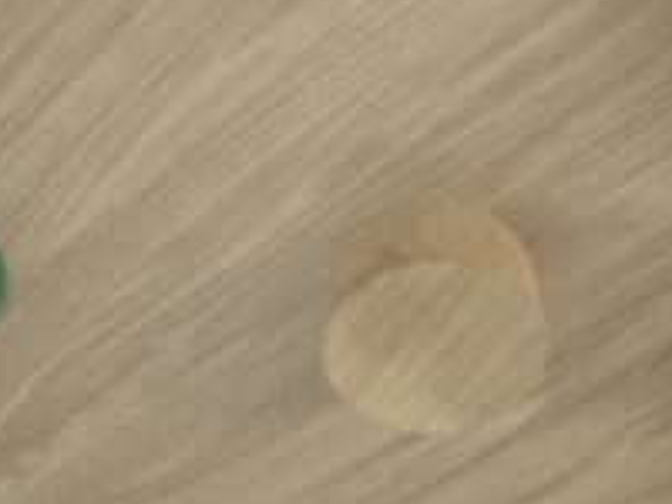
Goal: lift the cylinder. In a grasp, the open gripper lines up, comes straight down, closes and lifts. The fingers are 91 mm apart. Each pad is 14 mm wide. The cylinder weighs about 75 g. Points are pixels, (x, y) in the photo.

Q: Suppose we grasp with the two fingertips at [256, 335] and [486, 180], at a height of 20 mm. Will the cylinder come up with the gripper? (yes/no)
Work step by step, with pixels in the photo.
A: Way in: clear.
The fingers overlap it by 13 mm from their tips.
They only catch its edge, so the first finger pushes it aside.
Answer: no
